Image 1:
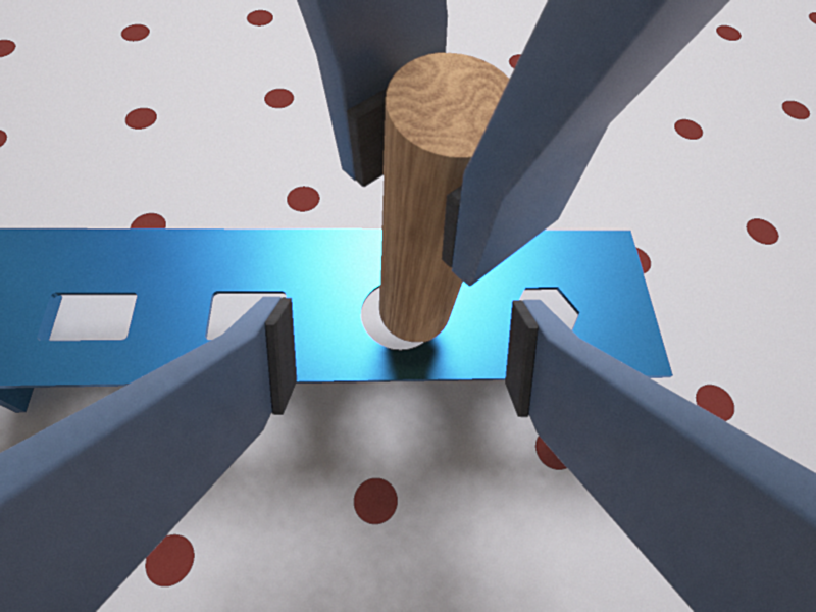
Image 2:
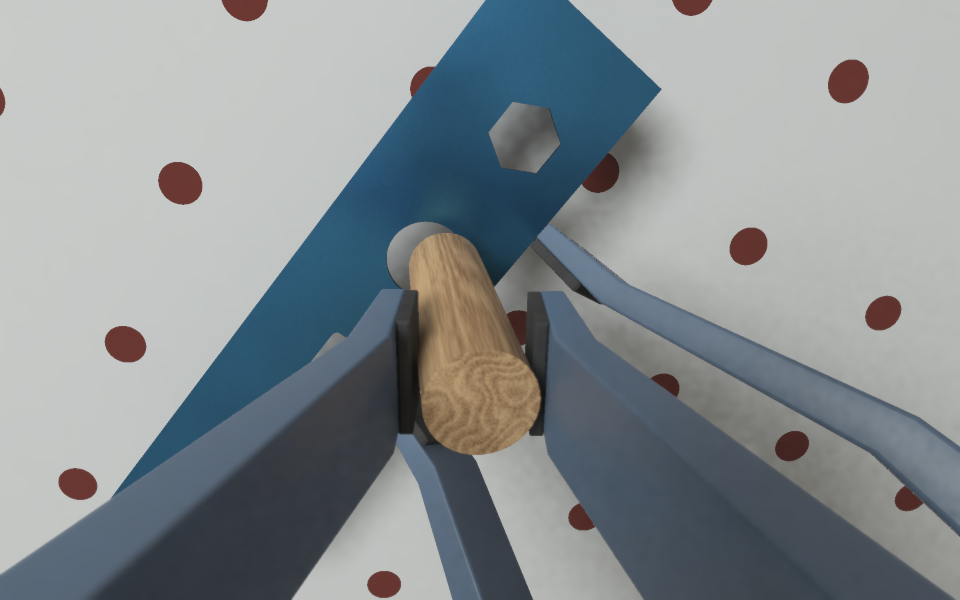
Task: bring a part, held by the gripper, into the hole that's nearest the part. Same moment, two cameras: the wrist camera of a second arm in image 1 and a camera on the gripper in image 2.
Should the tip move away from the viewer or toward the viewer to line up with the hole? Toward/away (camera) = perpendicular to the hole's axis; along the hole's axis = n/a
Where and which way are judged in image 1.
Away
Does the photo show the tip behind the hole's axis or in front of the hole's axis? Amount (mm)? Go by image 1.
3 mm in front
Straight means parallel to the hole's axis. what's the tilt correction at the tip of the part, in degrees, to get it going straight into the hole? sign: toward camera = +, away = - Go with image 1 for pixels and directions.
+4°
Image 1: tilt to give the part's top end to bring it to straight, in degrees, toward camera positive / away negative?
-4°
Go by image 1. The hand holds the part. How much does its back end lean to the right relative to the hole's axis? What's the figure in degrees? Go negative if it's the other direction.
1
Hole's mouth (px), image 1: (399, 313)
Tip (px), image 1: (415, 308)
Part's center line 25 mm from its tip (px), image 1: (424, 259)
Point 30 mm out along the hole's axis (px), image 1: (404, 249)
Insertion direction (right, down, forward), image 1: [-0.05, 0.47, 0.88]
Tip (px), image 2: (445, 268)
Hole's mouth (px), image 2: (426, 260)
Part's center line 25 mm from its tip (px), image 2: (454, 304)
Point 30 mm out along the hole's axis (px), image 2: (424, 296)
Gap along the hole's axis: 9 mm
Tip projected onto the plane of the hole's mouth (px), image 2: (444, 258)
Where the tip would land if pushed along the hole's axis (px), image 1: (412, 324)
